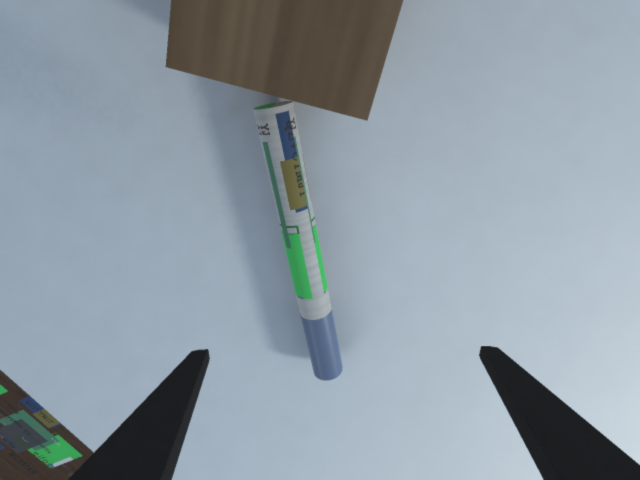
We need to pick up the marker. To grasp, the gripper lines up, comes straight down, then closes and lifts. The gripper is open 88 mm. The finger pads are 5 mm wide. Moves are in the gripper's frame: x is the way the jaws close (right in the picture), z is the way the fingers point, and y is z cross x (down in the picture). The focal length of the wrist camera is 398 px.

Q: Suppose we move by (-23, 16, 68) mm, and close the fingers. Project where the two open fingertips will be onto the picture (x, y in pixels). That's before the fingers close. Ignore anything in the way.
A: (198, 285) and (376, 283)

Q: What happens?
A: It's held firmly, and lifts cleanly.

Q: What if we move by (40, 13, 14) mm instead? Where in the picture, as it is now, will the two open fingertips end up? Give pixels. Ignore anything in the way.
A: (329, 353) and (565, 350)

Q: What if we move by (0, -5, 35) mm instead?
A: (228, 283) and (448, 281)
